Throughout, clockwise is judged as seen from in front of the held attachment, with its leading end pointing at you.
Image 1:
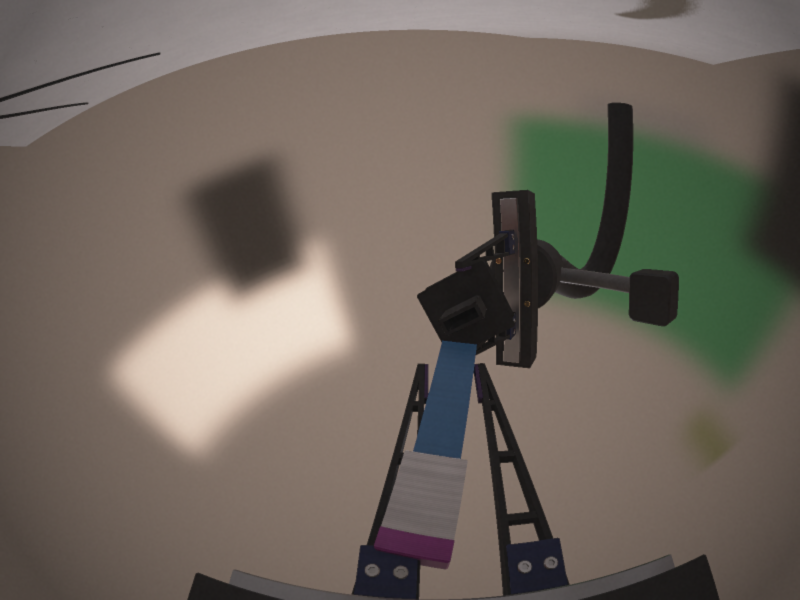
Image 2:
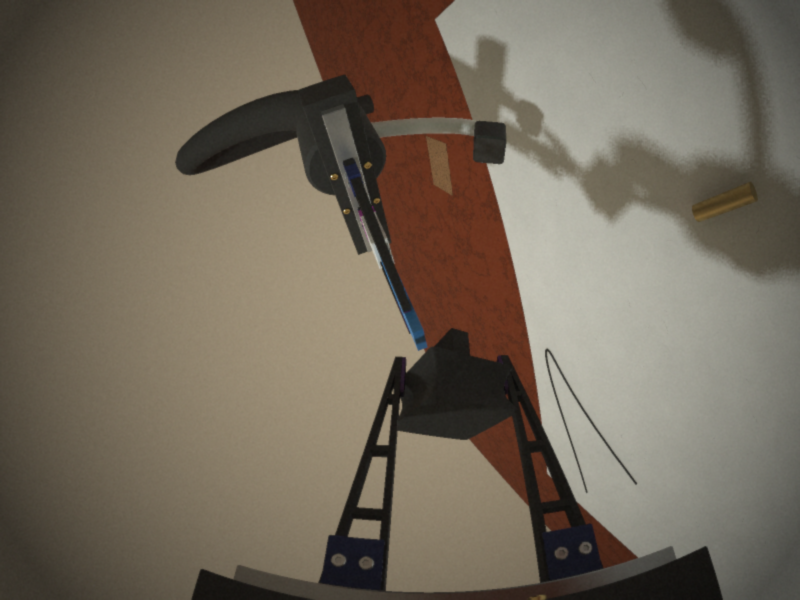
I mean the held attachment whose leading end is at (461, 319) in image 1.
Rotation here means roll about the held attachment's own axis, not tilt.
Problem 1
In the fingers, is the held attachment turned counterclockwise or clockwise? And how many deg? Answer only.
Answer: counterclockwise, 26°
